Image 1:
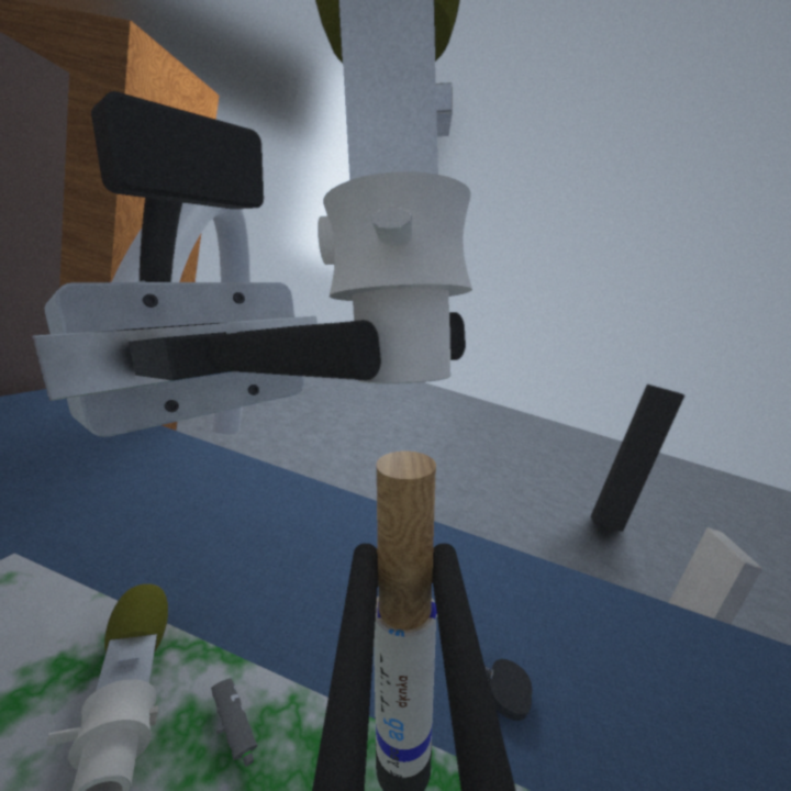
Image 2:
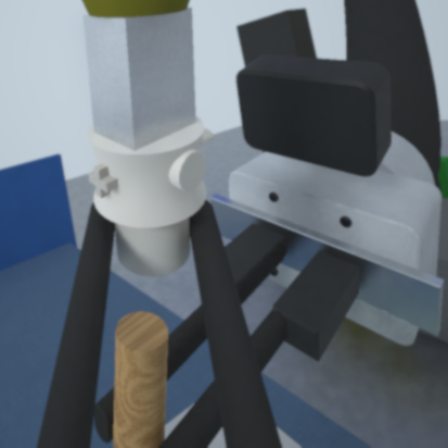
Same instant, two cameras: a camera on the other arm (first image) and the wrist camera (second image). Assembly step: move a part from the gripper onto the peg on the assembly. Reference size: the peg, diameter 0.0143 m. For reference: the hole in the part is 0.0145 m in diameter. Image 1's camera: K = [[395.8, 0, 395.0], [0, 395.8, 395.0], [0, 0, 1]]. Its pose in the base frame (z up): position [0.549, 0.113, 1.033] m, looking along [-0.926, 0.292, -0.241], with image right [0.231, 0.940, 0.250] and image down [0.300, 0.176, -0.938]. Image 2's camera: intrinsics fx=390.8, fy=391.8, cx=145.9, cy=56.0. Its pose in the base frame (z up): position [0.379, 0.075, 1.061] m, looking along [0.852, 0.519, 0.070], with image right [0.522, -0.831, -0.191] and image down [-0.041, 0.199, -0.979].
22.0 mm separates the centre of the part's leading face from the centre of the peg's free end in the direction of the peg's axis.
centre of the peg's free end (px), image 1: (406, 464)
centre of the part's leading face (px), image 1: (403, 378)
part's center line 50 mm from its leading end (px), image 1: (393, 125)
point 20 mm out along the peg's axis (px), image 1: (406, 383)
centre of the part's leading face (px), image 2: (153, 249)
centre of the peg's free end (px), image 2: (141, 330)
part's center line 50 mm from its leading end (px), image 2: (142, 73)
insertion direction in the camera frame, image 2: [-0.03, 1.00, 0.07]
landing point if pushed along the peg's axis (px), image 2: (151, 326)
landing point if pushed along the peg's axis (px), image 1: (403, 470)
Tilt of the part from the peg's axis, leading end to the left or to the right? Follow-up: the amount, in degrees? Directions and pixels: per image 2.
right, 5°
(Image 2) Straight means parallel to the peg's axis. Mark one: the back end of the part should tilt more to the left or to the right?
right
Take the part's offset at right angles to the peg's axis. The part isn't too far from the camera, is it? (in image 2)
Yes, it is.
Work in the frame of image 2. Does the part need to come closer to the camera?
Yes.
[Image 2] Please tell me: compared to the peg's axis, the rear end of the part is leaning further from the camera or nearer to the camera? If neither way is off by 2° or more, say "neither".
nearer
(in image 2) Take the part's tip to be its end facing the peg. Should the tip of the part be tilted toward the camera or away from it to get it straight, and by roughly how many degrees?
Toward the camera, 9°
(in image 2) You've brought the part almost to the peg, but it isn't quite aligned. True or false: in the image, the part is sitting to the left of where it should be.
False
